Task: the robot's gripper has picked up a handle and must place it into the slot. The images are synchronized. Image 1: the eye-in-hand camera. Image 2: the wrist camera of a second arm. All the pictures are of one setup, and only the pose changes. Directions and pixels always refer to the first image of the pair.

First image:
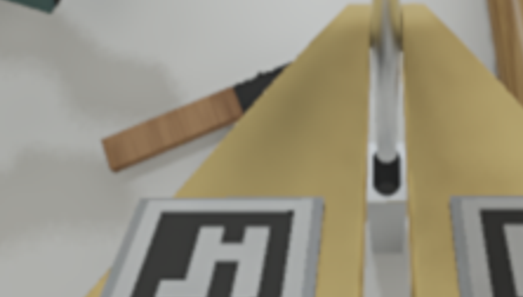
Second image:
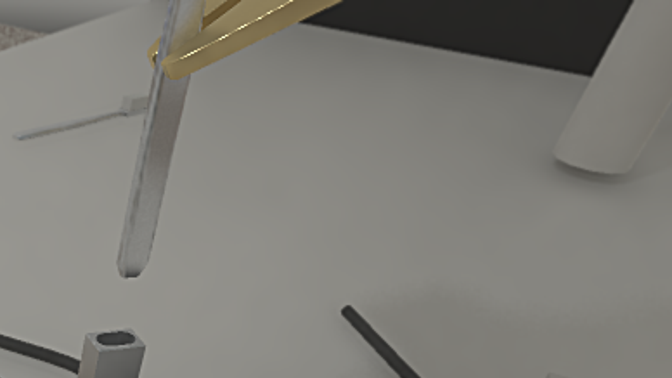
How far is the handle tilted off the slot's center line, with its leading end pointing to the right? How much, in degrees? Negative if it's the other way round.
0
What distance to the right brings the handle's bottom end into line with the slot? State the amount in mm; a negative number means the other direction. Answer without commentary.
0.0
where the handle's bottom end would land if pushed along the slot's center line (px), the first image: (386, 171)

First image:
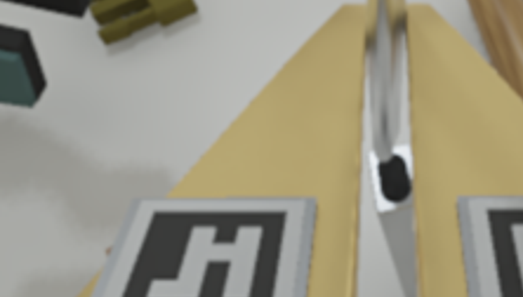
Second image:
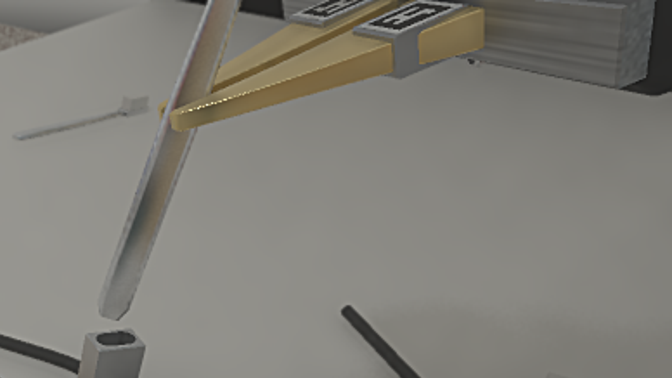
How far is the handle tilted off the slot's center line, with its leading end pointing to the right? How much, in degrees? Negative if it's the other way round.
-4
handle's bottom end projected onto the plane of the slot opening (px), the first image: (391, 162)

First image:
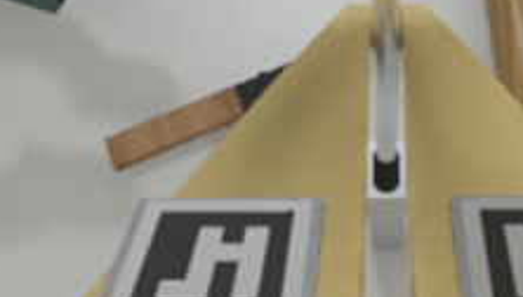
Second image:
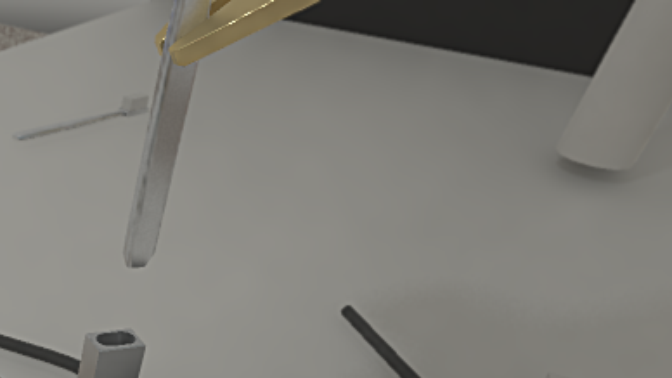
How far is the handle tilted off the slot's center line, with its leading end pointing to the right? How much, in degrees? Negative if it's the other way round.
0
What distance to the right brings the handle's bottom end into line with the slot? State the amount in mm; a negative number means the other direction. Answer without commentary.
-0.1
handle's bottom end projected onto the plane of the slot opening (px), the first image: (386, 174)

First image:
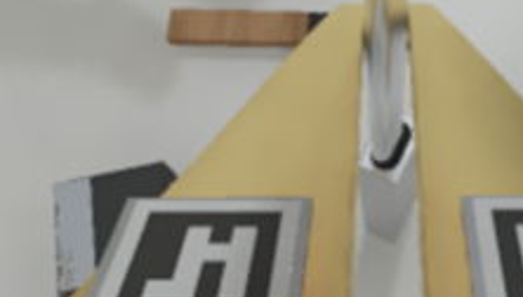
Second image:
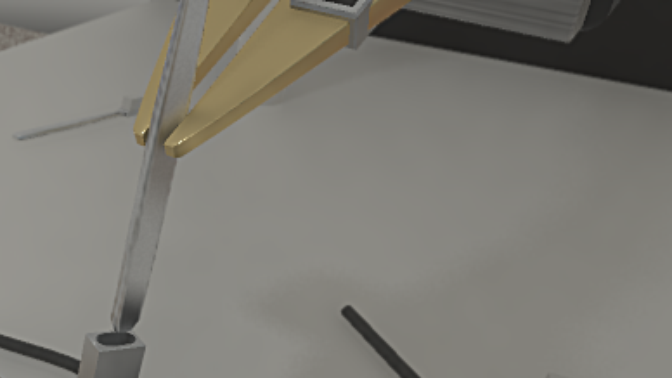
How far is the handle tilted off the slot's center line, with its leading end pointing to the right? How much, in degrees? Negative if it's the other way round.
0
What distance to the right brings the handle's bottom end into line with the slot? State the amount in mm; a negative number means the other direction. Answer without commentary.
1.0
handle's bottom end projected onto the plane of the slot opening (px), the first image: (386, 150)

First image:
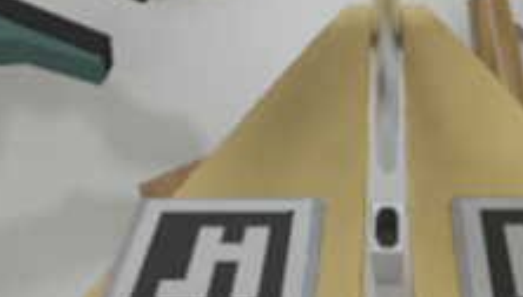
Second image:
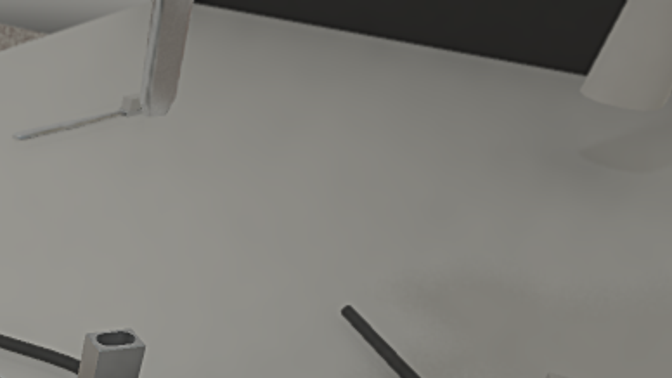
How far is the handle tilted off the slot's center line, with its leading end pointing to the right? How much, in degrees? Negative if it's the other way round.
0
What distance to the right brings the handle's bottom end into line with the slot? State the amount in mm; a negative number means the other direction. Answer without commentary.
-0.1
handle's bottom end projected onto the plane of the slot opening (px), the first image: (387, 219)

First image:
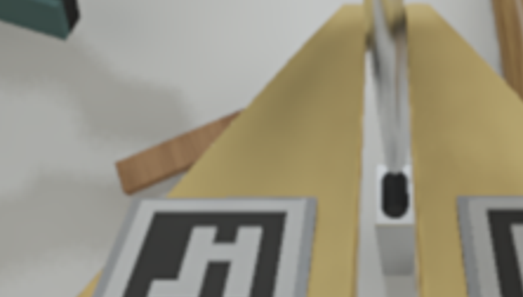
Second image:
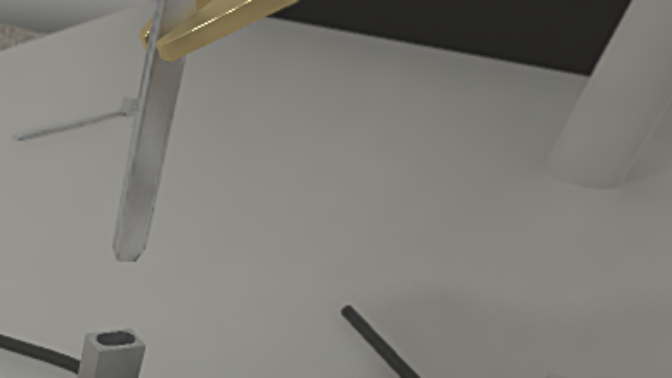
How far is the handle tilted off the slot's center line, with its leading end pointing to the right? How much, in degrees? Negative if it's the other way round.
1
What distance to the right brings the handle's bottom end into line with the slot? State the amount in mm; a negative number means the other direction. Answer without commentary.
-1.1
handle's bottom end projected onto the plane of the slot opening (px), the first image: (399, 188)
